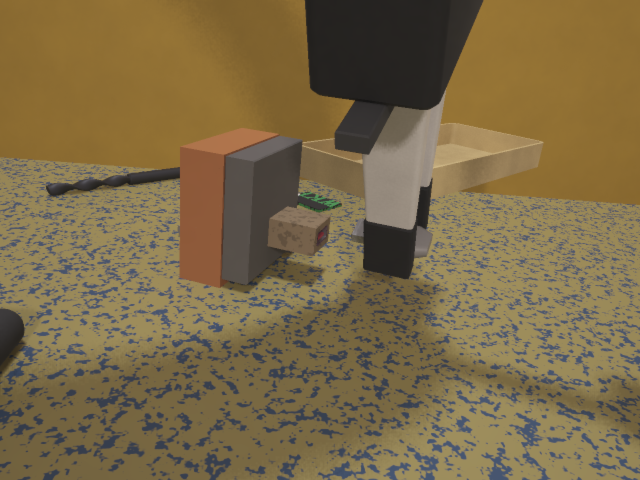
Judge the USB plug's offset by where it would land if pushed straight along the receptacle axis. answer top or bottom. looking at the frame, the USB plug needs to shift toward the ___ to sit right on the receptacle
bottom
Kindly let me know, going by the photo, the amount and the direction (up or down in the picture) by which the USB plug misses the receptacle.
Up, 6 mm
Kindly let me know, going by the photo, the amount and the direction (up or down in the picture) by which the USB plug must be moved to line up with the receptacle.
Down, 6 mm
